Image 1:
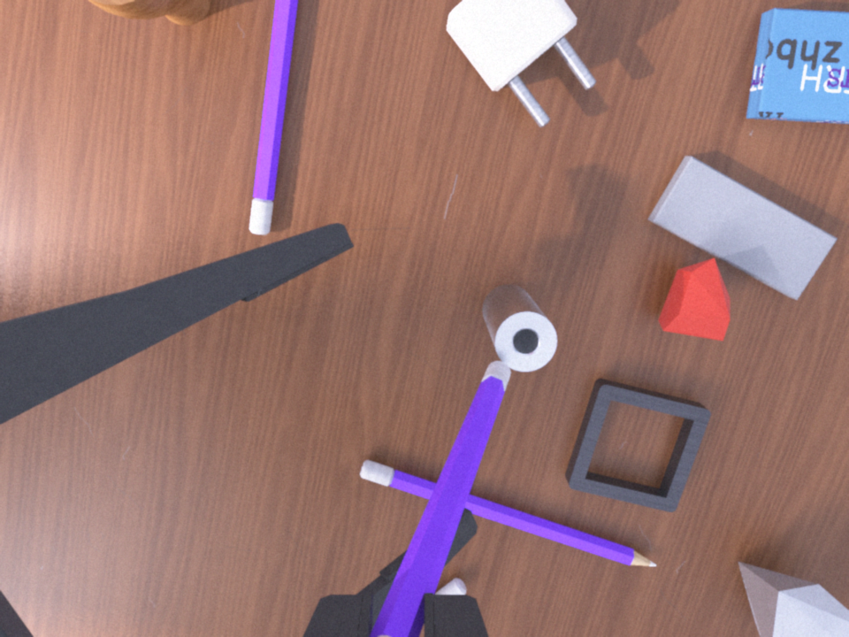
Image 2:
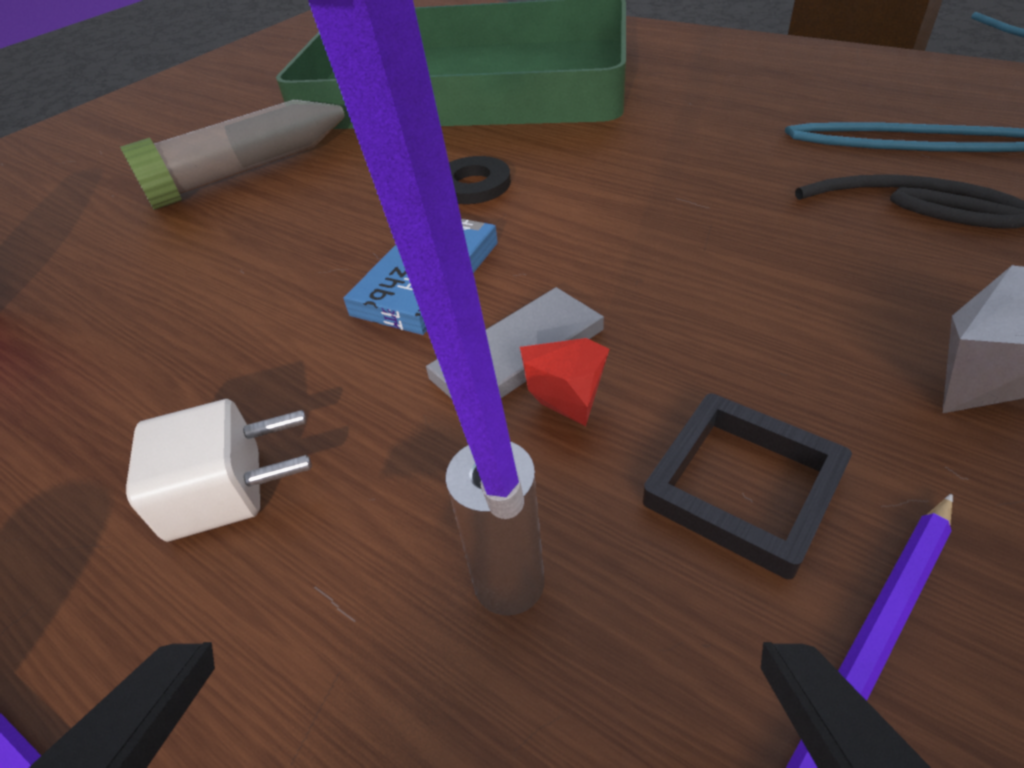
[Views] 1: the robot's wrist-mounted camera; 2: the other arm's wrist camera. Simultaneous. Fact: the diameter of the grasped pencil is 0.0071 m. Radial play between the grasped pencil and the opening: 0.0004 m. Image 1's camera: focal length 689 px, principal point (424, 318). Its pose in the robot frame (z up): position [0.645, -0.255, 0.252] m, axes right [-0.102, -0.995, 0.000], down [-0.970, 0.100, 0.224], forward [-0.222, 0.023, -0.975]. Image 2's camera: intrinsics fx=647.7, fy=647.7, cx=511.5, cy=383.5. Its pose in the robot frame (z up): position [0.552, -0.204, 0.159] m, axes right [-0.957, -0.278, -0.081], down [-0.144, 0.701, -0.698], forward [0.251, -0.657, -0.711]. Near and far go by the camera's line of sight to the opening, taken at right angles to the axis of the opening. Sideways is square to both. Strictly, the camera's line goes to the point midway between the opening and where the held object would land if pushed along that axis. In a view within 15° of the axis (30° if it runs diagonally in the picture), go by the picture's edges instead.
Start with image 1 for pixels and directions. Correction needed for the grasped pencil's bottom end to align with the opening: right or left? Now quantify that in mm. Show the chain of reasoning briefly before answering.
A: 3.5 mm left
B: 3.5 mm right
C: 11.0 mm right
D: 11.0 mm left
Leading end at (499, 370), opening at (526, 342)
Gap along the axis ≈ 4.7 mm
Pushed straight in, it lands at (497, 366)
Its miss has a component of 35.9 px left
Scale that way ≈ 3.27 px/mm
Offset = 35.9 / 3.27 = 11.0 mm
Final answer: C
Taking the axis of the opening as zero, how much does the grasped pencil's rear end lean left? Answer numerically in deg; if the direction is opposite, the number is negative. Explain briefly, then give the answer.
Leading end at (499, 370)
50 mm back along its center line: (468, 450)
If it were straight, that would be at (522, 435)
The difference has a component of 55.9 px left
At about 4.27 px/mm, that's 55.9 / 4.27 = 13.1 mm
Its rear end leans asin(13.1 / 50) = 15° that way, so its leading end points right
Final answer: 15
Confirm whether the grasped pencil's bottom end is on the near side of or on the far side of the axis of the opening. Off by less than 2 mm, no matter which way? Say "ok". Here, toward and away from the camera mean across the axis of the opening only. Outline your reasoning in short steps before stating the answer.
Image 1: leading end at (499, 370), opening at (526, 342)
Image 2: leading end at (506, 502), opening at (490, 473)
Let g be the gap along the axis, d the offset away from image 1's camera, and s the offset to the right in image 1
s ≈ -11.0 mm
In image 1 it looks 3.7 mm out along the axis: 0.29 g + 0.95 d + 0.08 s = 3.7
In image 2 it looks -6.2 mm out along the axis: 0.6 g - 0.09 d + 0.79 s = -6.2
Solving: g = 4.7 mm, d = 3.4 mm
Final answer: far side
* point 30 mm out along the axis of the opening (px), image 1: (542, 371)
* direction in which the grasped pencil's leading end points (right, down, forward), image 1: [0.25, -0.30, 0.92]
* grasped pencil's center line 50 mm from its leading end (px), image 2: (469, 376)
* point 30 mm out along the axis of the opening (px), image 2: (472, 373)
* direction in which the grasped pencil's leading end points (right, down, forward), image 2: [0.09, 0.49, 0.87]
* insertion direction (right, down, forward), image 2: [0.08, 0.70, 0.71]
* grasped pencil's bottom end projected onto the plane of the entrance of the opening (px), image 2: (508, 515)
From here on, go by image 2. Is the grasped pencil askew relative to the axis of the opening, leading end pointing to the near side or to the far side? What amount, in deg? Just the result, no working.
far side, 15 deg
